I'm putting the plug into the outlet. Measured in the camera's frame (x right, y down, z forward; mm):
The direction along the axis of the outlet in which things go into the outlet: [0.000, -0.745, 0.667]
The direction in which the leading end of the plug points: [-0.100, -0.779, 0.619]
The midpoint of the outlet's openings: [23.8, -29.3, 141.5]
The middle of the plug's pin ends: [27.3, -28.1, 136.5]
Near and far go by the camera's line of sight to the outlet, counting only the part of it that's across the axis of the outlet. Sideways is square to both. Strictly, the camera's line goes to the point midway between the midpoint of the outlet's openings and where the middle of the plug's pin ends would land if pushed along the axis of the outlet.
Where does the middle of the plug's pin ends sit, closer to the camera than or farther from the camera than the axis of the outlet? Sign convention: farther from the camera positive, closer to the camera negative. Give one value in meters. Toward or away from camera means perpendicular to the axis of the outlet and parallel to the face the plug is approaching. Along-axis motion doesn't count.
-0.002
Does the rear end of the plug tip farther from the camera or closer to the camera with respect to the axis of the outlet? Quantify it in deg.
farther, 4.9°
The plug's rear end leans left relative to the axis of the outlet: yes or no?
no
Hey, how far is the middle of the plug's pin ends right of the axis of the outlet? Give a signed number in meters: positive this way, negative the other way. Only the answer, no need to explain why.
+0.004
